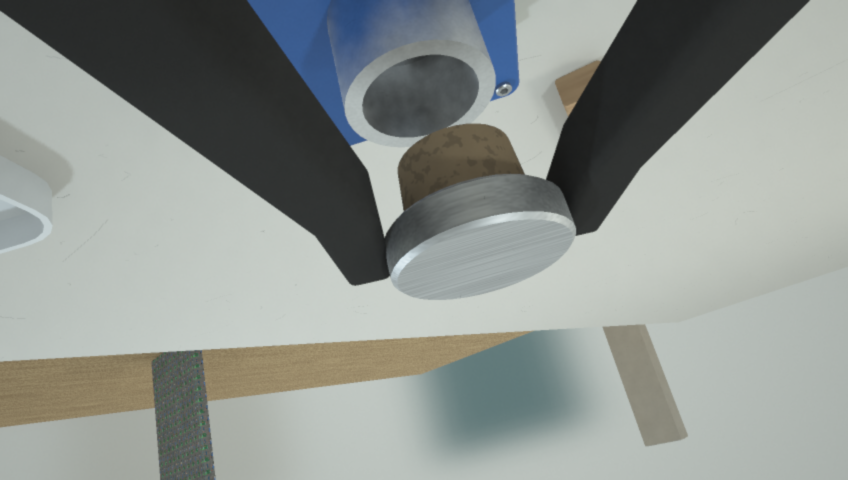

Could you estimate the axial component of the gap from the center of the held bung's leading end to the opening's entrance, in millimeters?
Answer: 18.7 mm
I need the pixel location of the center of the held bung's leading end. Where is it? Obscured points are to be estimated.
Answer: (454, 161)
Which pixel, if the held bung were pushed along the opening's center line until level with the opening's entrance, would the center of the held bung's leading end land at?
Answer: (434, 94)
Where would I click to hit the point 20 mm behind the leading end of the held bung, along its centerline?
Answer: (478, 242)
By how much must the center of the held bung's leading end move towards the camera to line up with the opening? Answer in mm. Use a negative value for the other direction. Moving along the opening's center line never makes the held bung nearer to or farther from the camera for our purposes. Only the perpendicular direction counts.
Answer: -0.5
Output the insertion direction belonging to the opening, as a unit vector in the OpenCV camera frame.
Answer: [-0.22, -0.89, 0.40]
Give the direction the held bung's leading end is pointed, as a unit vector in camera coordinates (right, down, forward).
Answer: [-0.22, -0.89, 0.40]
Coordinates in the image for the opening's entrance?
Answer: (421, 100)
